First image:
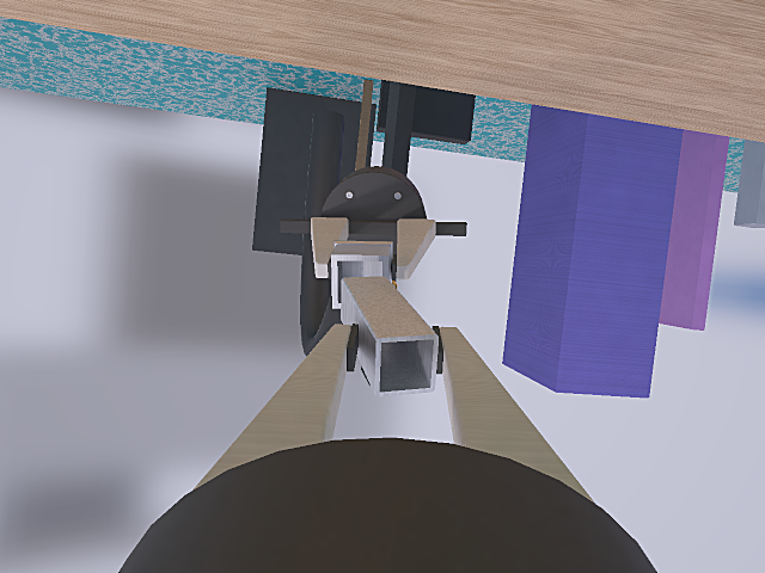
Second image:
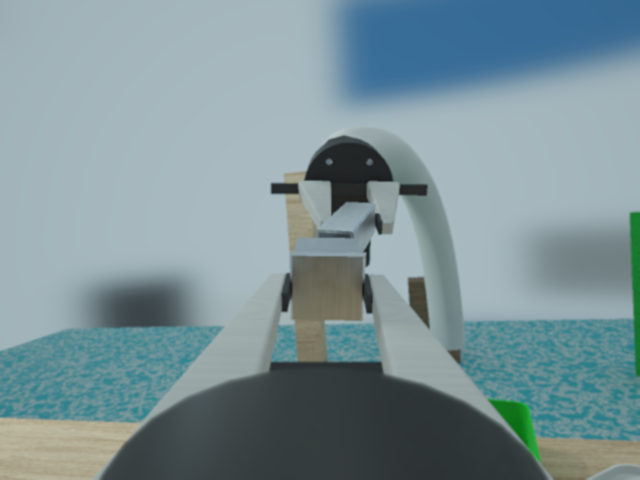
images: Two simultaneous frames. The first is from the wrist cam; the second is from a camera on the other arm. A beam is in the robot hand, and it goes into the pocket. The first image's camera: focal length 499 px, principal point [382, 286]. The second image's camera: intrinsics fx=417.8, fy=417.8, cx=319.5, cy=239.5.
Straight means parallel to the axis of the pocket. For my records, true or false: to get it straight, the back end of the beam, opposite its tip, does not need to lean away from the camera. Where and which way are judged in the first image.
False
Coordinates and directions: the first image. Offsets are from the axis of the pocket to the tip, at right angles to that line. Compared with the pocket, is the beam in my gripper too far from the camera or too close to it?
It's too close to the camera.
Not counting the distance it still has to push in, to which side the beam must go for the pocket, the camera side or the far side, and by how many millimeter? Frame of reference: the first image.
To the far side, 1 mm.
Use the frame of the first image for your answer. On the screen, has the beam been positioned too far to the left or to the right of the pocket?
It has been positioned too far to the right.
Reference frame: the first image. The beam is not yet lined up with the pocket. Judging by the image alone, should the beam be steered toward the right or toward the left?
Toward the left
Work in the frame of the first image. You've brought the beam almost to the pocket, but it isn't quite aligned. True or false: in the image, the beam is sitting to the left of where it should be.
False
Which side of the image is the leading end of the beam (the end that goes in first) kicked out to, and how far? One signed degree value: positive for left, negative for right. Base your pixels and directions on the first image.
15°
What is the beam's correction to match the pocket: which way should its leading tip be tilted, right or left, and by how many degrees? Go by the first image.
Right, 15 degrees
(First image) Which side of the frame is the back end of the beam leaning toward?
Right
